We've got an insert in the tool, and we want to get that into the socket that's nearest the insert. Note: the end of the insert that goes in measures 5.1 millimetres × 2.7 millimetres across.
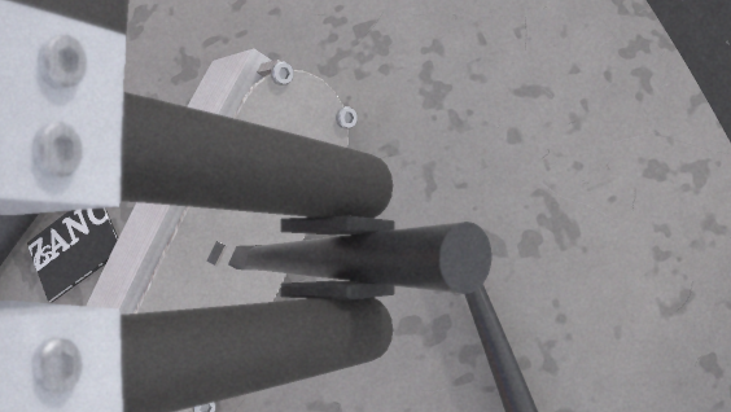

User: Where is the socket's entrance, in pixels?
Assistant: (216, 253)
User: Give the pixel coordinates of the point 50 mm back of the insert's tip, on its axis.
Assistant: (342, 257)
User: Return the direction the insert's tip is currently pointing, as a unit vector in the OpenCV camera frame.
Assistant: [-0.51, 0.00, 0.86]
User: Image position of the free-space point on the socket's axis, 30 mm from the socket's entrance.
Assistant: (265, 273)
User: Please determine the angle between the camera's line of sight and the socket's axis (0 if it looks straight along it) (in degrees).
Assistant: 22 deg
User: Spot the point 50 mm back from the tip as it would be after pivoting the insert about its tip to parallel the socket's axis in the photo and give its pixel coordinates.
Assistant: (341, 298)
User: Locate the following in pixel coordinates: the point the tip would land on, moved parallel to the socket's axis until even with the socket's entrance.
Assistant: (221, 252)
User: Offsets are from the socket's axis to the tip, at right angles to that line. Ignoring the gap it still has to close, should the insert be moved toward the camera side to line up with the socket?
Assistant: Yes
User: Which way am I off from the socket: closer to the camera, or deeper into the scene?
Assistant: Deeper into the scene.
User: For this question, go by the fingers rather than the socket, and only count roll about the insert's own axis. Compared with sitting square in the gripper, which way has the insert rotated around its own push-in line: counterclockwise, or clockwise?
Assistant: It has rotated clockwise, by 26 degrees.
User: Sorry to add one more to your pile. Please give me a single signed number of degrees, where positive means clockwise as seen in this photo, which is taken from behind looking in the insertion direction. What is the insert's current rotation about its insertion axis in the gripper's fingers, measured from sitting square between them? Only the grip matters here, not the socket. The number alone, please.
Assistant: 26
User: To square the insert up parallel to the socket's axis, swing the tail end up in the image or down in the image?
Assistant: Down
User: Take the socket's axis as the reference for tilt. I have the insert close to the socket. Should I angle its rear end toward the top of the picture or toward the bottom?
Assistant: Bottom
